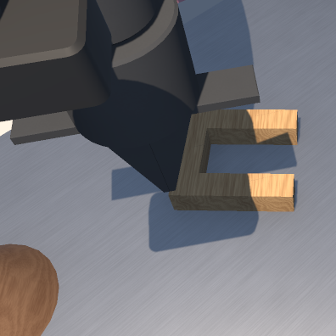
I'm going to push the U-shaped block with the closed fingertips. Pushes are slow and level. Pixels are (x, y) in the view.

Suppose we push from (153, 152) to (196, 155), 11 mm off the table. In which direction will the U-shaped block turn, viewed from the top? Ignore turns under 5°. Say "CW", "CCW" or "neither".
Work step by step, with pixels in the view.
In the view, it goes mostly right.
The center of mass is at (229, 158).
The push's line passes through the center of mass.
Pushing right, through the center of mass, slides it with almost no turn.
Answer: neither
